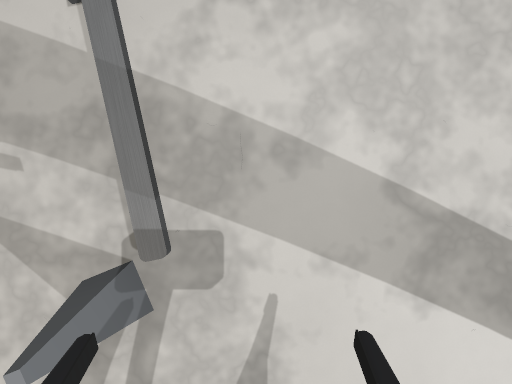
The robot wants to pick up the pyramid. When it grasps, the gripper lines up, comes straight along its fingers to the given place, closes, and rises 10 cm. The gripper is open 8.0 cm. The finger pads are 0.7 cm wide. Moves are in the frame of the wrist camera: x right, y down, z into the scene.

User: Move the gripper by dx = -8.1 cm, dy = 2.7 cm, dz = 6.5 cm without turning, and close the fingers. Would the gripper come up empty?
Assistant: No
